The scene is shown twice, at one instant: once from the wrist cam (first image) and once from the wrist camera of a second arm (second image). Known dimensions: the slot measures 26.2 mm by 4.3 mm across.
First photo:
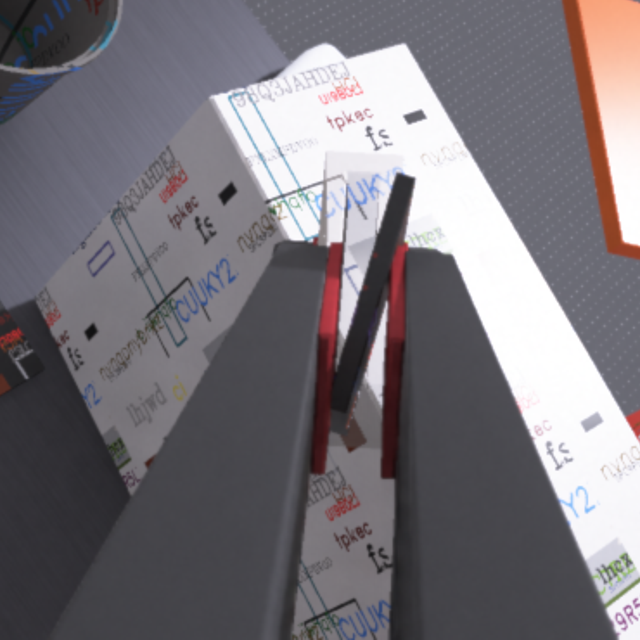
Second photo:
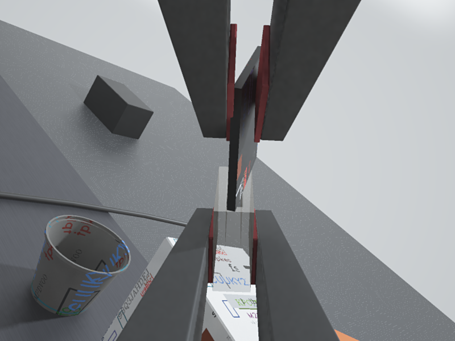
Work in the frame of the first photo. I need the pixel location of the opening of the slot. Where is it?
(357, 261)

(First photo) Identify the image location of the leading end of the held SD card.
(367, 335)

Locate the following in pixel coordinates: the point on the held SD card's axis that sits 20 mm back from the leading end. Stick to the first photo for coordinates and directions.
(370, 308)

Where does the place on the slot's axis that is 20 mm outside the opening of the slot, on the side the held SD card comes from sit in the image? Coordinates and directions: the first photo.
(357, 186)

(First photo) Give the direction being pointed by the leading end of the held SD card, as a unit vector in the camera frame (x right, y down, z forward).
[-0.01, 0.29, 0.96]

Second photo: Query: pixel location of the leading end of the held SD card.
(242, 182)

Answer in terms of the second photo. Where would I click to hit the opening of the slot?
(234, 186)

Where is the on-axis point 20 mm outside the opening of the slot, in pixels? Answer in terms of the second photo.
(236, 119)

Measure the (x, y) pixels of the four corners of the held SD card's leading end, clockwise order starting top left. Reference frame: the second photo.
(249, 156), (256, 157), (235, 212), (226, 210)

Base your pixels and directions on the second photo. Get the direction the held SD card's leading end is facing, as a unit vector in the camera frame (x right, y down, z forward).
[-0.03, 0.81, 0.59]

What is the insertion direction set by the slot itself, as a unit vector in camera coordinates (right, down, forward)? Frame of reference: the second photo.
[-0.02, 0.93, 0.36]

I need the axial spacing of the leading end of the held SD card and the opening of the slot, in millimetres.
6.9

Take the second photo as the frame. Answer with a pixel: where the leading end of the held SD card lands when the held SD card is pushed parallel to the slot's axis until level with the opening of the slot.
(241, 206)

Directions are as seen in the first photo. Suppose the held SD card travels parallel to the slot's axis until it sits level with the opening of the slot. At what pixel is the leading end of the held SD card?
(367, 356)

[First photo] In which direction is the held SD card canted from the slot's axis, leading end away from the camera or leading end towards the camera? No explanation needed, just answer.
Away

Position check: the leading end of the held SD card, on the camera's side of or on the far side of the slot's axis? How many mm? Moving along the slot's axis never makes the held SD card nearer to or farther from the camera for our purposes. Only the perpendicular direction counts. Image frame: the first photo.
12.9 mm to the camera's side

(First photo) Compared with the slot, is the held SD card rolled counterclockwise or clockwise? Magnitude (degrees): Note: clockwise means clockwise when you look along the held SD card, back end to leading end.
13 degrees clockwise

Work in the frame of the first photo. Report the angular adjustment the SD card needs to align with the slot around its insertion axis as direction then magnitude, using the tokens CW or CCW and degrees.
CCW 13

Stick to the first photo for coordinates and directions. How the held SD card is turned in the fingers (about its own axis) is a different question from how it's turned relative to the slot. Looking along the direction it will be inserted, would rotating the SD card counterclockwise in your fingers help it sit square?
Yes

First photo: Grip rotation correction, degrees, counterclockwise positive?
+13°
